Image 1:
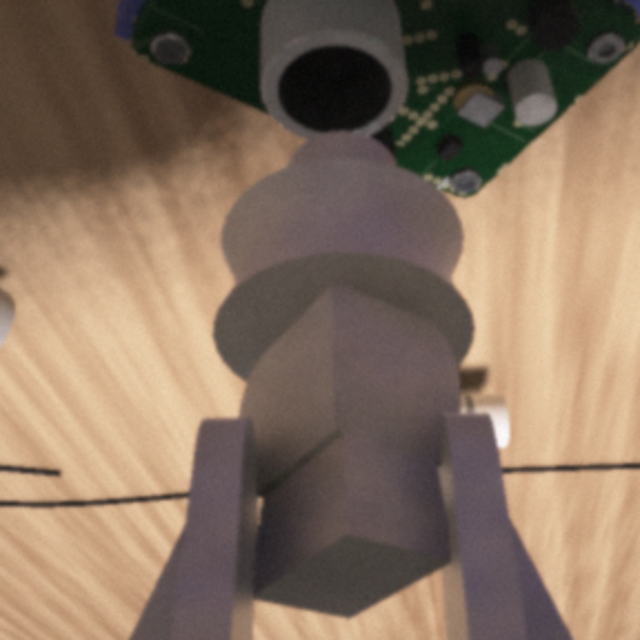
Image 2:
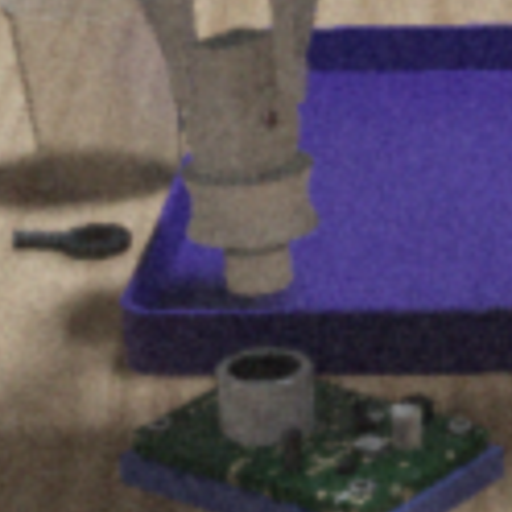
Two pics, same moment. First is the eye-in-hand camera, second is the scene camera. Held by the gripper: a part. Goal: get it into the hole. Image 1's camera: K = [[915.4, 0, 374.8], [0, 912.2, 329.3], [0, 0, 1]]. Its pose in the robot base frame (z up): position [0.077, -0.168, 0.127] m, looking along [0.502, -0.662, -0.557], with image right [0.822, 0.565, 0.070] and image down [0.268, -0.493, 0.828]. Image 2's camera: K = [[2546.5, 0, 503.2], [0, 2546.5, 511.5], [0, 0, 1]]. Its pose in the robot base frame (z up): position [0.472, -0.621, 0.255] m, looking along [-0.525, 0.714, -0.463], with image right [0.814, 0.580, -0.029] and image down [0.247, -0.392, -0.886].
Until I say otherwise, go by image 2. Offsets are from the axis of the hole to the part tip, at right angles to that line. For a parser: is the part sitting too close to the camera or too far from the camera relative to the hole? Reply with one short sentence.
It is too far from the camera.
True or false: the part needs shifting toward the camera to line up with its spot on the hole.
True
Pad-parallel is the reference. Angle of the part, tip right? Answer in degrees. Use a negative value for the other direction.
0
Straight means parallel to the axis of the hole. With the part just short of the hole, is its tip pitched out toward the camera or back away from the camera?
Out toward the camera
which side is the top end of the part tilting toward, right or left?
left
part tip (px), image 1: (342, 171)
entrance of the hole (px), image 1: (335, 91)
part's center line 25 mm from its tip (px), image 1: (344, 328)
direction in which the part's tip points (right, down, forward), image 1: [-0.03, -0.80, 0.60]
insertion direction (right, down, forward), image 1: [-0.07, -0.83, 0.56]
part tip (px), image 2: (260, 283)
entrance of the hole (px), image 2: (264, 367)
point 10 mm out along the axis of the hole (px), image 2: (260, 325)
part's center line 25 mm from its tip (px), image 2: (247, 172)
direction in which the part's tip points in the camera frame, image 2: [0.07, 0.91, 0.42]
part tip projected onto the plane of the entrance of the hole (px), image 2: (266, 361)
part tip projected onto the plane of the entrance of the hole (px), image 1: (335, 74)
